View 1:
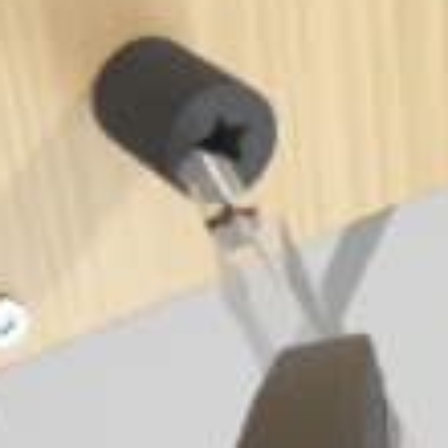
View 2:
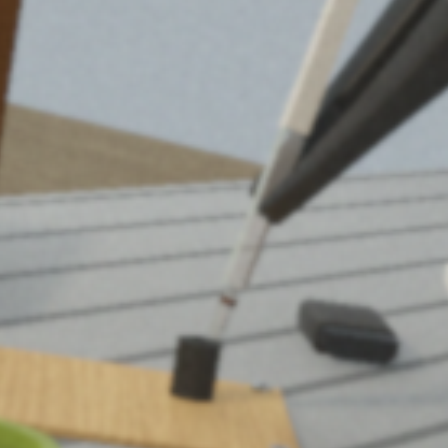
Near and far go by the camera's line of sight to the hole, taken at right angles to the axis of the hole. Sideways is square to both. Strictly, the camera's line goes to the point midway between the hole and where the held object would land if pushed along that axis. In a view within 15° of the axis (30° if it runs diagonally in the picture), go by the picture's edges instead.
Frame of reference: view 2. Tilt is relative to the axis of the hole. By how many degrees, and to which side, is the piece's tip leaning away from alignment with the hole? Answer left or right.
12 degrees, left
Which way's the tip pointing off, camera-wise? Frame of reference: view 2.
Toward the camera.
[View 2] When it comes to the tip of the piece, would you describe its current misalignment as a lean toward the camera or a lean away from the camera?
Toward
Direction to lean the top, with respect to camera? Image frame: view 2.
Toward the camera.
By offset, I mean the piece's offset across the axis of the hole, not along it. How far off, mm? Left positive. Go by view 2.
-3 mm
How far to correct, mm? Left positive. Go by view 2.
3 mm
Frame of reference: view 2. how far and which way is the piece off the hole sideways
3 mm right
